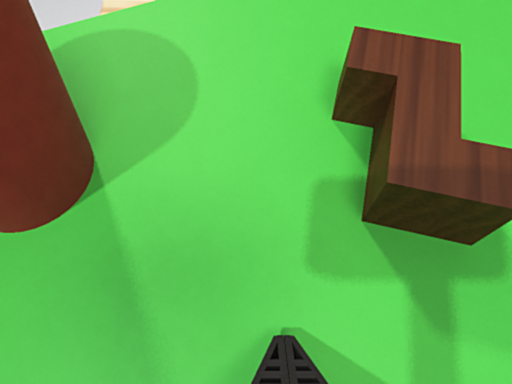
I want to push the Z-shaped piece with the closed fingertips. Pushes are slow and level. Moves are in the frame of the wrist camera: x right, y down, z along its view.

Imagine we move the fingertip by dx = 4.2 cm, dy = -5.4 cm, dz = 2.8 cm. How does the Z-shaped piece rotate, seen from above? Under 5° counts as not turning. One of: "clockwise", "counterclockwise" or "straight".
straight
